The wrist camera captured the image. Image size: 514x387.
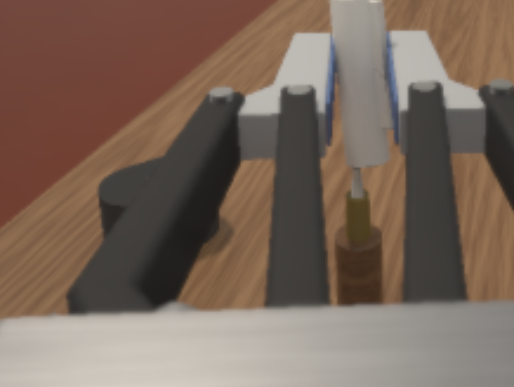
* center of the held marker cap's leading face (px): (368, 161)
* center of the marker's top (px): (356, 168)
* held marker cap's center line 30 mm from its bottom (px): (355, 38)
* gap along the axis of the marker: 2 mm
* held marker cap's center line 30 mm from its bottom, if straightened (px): (365, 44)
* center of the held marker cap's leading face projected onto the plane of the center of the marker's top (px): (368, 167)
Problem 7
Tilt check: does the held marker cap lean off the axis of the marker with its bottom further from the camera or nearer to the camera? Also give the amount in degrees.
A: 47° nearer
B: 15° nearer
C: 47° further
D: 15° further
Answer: B
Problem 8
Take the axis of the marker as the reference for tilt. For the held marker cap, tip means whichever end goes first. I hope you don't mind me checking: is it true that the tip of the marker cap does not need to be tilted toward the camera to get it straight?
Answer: Yes
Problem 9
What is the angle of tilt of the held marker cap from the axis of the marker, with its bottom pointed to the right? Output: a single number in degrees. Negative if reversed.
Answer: 5
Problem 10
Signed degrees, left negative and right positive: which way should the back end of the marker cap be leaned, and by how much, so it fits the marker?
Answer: +5°
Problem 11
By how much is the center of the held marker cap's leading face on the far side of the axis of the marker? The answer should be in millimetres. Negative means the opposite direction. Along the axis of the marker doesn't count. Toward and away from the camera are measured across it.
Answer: 0
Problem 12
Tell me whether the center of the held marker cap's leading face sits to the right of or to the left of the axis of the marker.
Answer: right
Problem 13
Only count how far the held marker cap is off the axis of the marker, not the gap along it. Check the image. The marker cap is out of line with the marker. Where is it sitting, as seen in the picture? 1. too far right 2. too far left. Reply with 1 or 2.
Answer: 1
